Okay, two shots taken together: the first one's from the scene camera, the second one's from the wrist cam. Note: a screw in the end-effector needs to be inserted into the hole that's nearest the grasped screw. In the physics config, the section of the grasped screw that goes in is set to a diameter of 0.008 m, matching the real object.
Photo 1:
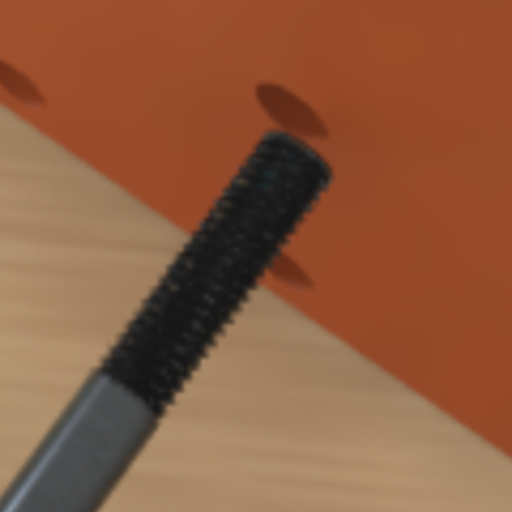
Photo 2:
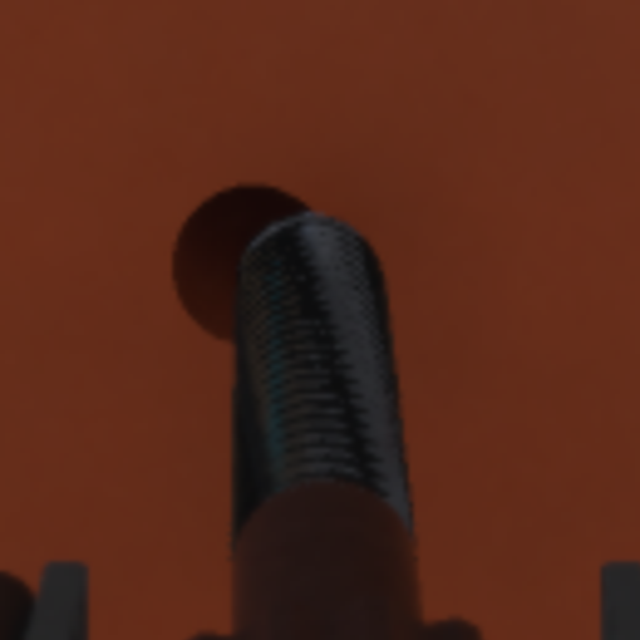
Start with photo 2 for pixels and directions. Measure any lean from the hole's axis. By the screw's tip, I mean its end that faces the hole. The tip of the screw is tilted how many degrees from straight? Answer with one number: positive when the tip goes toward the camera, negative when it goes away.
+4°
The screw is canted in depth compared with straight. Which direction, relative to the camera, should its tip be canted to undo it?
Away from the camera
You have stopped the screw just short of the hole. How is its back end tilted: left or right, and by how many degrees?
Right, 2°
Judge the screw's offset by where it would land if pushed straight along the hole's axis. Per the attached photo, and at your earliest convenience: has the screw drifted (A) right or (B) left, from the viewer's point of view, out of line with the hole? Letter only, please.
A
